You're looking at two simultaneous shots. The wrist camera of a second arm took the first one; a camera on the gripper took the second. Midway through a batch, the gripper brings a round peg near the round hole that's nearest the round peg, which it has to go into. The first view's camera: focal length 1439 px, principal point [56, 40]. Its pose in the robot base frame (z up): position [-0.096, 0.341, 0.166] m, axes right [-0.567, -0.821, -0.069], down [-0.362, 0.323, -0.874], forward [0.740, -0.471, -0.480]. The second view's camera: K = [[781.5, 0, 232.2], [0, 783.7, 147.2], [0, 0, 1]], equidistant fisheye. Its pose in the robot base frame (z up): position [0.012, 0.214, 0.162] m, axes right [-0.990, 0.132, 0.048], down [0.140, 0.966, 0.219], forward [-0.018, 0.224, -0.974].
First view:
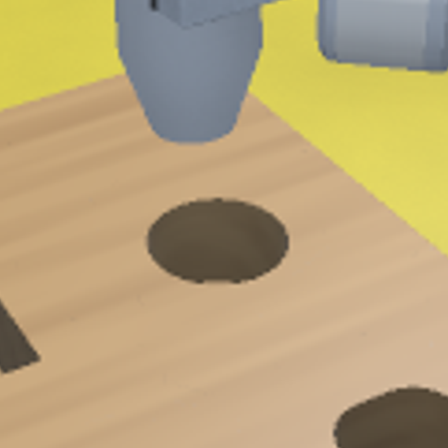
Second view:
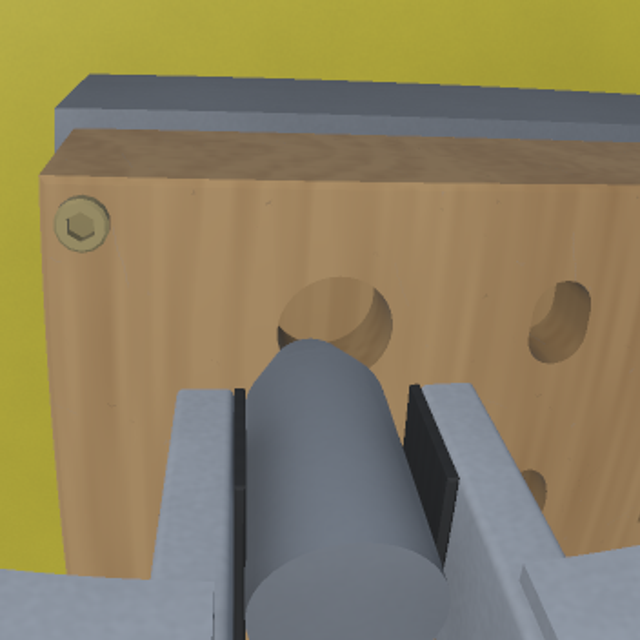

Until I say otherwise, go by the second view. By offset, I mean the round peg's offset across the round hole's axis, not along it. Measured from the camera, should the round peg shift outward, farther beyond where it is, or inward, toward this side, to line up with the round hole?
Outward
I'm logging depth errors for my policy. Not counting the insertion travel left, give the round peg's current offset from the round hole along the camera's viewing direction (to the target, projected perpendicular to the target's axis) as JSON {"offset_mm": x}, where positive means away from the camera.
{"offset_mm": -2}
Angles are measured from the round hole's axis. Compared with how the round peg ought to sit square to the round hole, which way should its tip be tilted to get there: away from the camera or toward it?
Toward it
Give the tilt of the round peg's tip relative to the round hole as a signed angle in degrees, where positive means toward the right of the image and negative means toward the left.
+3°
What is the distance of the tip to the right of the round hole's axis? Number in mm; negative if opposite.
-5
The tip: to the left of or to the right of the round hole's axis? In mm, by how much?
5 mm left
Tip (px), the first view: [192, 122]
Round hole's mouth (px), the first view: [217, 240]
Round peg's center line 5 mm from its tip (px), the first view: [191, 80]
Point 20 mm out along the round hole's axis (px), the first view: [214, 77]
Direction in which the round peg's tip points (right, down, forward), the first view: [0.08, 0.90, 0.43]
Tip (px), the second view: [308, 373]
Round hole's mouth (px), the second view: [335, 330]
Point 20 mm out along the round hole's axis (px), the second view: [366, 412]
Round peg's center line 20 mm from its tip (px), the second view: [325, 474]
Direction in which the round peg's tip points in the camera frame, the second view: [0.01, -0.20, 0.98]
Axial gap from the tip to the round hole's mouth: 12 mm
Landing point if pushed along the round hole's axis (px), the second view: [295, 329]
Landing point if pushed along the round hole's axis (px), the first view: [195, 214]
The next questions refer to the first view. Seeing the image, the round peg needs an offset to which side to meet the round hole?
The right
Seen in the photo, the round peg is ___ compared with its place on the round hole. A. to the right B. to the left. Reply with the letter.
B
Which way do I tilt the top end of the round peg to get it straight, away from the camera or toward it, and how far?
Toward the camera, 3 degrees
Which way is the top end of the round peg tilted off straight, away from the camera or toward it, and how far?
Away from the camera, 3 degrees
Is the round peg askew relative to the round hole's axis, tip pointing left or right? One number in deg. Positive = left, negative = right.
-1
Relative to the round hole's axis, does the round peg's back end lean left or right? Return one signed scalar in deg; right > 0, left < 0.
-1
